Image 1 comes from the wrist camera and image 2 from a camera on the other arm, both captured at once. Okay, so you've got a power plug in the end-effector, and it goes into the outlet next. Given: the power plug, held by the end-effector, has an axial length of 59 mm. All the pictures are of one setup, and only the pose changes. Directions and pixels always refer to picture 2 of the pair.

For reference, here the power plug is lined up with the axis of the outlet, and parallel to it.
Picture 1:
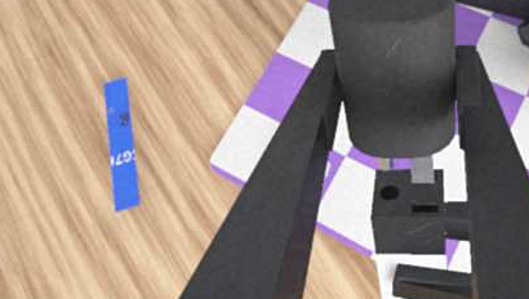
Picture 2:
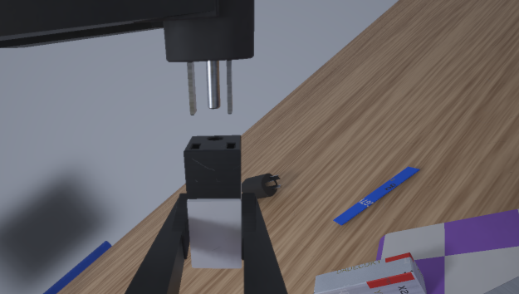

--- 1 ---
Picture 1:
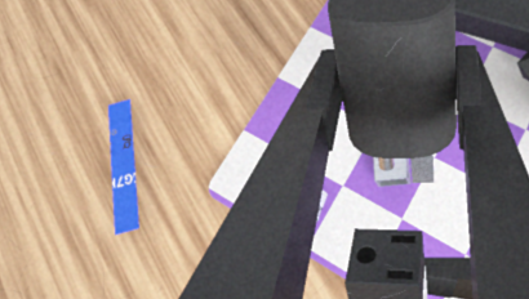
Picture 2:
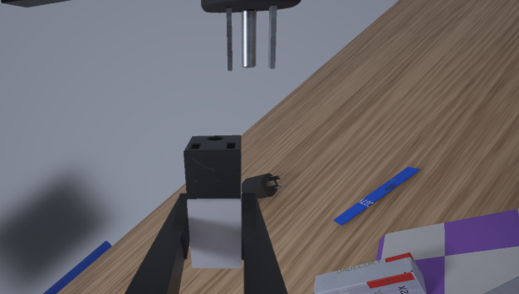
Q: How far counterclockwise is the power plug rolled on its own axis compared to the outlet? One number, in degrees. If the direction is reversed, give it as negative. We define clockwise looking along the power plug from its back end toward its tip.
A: +2

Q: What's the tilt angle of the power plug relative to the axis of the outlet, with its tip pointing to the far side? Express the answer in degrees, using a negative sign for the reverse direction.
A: 0

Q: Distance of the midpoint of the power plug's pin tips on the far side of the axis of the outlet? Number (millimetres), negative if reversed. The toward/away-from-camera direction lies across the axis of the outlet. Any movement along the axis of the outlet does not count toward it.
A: -7.8

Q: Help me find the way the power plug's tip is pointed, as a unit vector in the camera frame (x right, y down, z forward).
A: [0.05, 0.92, 0.39]

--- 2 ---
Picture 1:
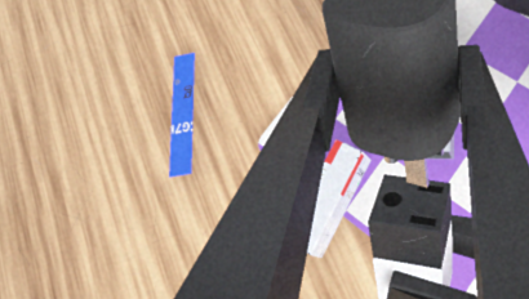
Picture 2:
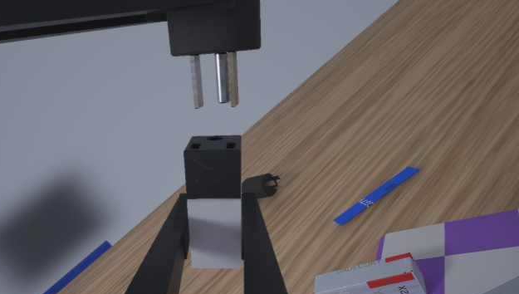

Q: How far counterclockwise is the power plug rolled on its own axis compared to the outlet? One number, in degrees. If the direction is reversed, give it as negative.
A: -10

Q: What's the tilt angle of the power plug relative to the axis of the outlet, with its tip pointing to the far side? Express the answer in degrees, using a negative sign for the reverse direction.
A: -2

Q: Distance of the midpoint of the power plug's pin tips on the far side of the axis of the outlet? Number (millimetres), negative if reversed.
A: -0.2

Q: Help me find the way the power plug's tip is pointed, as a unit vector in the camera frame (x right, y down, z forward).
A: [0.08, 0.93, 0.36]

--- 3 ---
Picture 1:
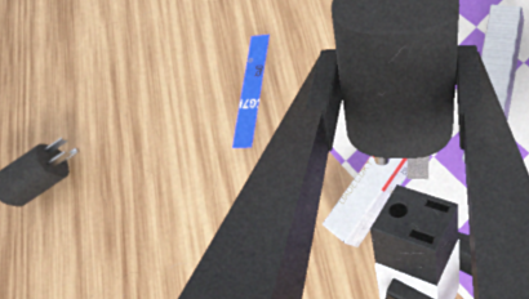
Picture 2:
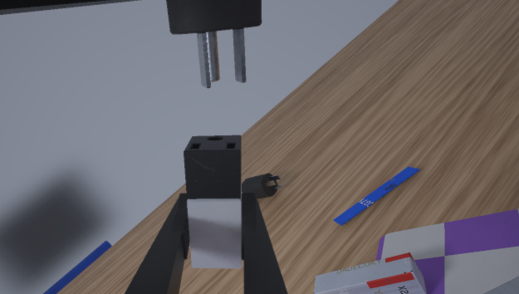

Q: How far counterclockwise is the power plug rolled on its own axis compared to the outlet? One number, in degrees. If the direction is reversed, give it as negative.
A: +23

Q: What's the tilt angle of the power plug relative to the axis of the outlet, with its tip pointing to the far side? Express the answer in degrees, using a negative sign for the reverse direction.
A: +3

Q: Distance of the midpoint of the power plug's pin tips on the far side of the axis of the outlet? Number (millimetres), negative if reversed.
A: +4.0

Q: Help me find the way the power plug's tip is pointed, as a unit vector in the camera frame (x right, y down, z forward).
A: [0.09, 0.89, 0.44]

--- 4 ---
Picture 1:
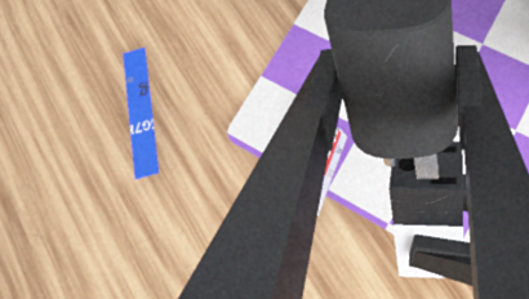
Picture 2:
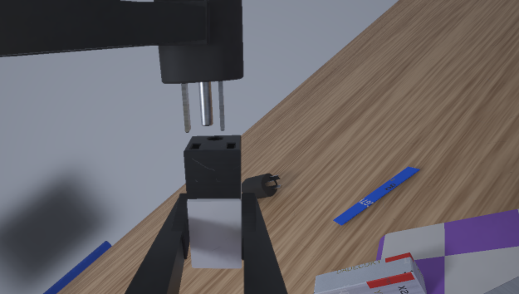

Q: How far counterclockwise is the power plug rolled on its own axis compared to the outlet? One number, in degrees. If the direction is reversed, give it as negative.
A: +2

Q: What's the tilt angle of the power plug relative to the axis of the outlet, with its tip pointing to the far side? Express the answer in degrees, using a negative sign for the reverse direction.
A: -2

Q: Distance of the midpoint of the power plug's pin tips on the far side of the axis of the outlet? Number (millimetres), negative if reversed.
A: +4.8

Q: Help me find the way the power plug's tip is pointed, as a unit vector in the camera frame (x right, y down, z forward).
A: [0.06, 0.93, 0.36]
